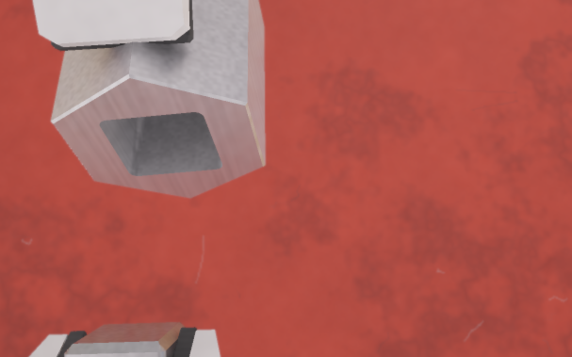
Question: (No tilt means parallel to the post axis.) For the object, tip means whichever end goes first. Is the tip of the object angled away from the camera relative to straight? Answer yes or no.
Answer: no

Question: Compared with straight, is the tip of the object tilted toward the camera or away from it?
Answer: The tip is tilted 31° toward the camera.

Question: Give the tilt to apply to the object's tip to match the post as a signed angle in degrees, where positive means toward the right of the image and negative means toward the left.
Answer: +7°

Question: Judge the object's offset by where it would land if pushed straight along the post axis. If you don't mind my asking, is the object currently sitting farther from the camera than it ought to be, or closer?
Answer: closer

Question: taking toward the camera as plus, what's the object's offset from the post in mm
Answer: +1.3 mm

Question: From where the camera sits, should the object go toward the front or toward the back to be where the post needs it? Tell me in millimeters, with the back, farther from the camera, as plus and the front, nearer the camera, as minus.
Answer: +1.3 mm

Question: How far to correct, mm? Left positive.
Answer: 5.5 mm

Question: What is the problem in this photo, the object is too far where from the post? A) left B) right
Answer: B
